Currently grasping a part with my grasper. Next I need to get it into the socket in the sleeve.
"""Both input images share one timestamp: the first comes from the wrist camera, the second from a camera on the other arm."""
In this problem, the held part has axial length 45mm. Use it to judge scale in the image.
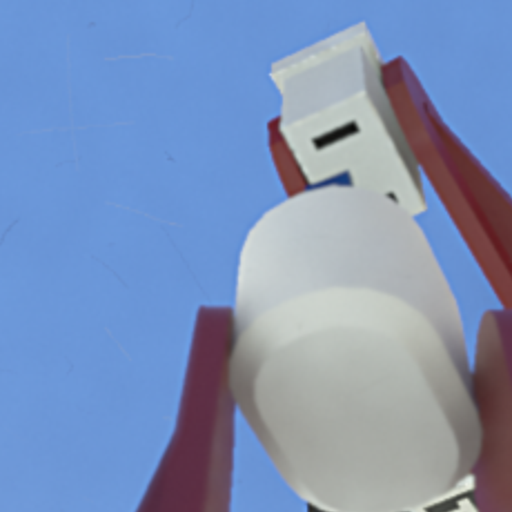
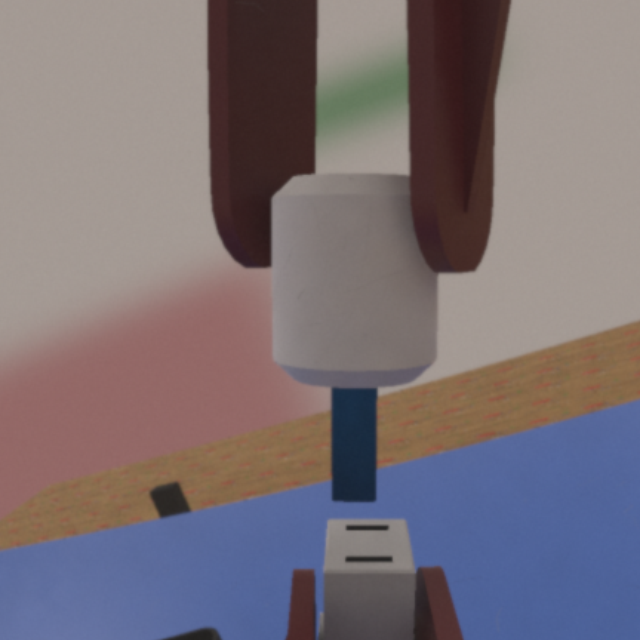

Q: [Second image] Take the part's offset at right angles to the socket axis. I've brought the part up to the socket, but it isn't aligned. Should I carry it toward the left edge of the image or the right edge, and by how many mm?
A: The right edge, 2.1 mm
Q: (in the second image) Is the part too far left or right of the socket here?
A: left
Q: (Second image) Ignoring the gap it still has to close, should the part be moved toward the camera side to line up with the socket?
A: No
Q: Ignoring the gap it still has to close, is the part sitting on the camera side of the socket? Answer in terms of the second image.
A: Yes
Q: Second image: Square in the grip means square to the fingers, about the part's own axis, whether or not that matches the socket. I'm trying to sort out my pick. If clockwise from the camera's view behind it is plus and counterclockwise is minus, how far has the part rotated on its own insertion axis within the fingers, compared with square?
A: -26.0°
